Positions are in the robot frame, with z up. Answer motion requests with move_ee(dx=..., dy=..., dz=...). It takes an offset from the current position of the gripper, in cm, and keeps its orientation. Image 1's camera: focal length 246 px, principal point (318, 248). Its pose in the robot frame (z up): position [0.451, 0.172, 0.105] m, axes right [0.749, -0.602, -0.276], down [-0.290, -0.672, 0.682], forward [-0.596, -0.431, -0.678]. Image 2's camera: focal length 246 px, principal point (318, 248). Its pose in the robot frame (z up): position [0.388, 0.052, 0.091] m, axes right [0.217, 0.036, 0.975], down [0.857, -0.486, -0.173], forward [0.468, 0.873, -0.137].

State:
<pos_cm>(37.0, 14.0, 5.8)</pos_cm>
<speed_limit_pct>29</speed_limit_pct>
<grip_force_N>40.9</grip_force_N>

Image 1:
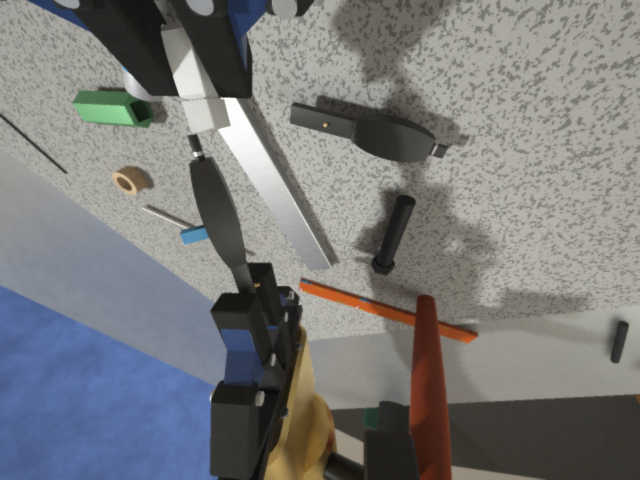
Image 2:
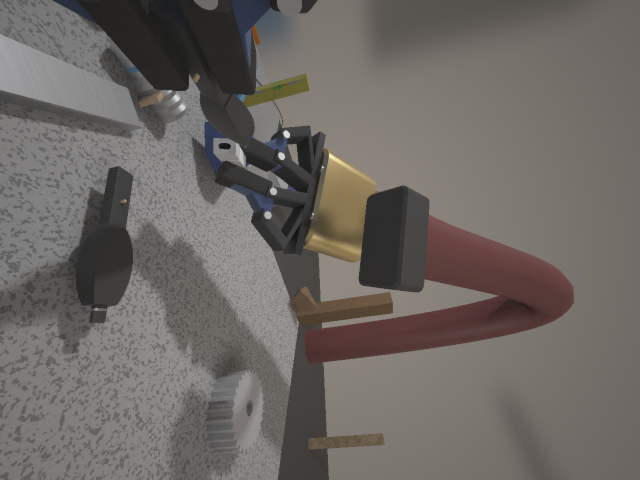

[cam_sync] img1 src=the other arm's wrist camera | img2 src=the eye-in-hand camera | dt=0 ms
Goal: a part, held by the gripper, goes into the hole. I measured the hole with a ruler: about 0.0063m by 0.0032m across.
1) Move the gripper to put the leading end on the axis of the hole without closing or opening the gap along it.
move_ee(dx=-0.1, dy=-0.1, dz=-0.9)
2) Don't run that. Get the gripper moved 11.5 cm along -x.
move_ee(dx=-11.5, dy=0.0, dz=0.0)
